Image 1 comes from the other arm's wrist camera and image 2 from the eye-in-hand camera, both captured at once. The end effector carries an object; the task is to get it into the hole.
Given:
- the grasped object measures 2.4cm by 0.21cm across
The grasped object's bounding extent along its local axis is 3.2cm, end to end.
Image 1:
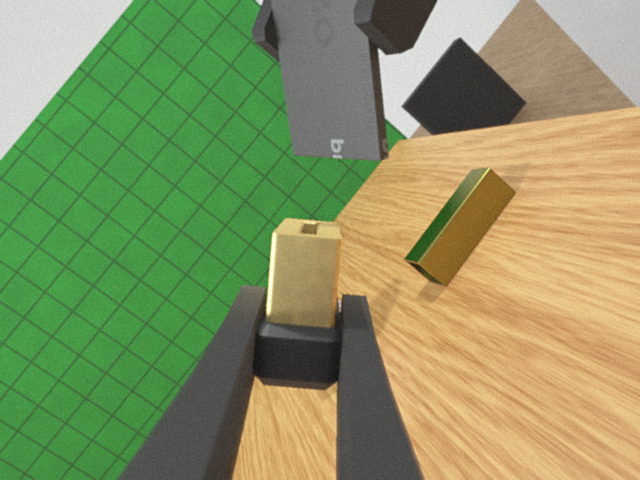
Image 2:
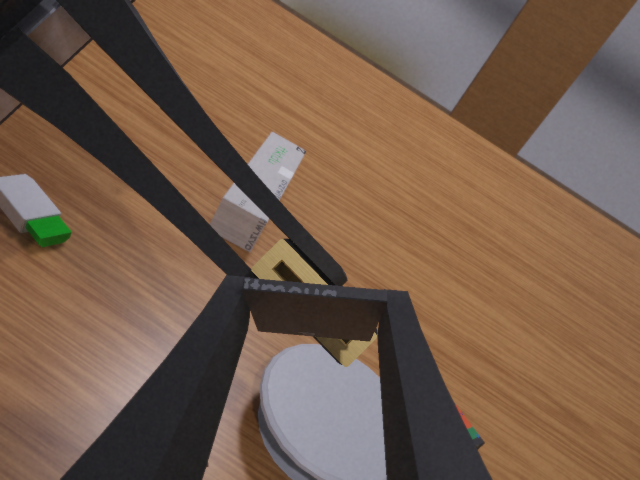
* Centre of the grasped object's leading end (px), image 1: (337, 157)
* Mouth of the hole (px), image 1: (309, 227)
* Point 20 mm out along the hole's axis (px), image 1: (319, 114)
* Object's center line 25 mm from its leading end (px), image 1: (320, 13)
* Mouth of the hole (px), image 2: (313, 302)
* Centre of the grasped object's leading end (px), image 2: (314, 331)
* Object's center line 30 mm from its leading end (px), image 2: (315, 292)
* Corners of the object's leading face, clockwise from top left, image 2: (259, 322), (370, 332), (370, 341), (258, 331)
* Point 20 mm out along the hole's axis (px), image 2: (312, 304)
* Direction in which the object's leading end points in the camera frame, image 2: [-0.01, 0.36, 0.93]
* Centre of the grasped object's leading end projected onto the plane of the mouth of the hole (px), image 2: (315, 328)
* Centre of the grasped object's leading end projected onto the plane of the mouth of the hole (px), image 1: (331, 227)

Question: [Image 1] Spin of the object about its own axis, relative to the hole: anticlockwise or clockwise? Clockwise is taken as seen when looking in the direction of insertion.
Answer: Anticlockwise

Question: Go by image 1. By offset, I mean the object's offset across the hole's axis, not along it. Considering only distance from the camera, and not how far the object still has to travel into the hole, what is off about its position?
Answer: It is too far from the camera

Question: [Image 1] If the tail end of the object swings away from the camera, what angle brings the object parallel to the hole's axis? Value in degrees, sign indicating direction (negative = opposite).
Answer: 11

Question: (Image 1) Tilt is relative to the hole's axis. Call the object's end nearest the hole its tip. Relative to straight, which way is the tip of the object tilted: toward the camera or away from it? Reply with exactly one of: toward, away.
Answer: away

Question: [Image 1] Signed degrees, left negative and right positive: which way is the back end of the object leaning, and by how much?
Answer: -12°

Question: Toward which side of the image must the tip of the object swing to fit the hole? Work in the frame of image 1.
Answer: Left

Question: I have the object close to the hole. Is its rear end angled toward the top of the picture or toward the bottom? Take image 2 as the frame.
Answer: Top

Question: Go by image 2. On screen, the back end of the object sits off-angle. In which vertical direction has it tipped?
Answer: Up
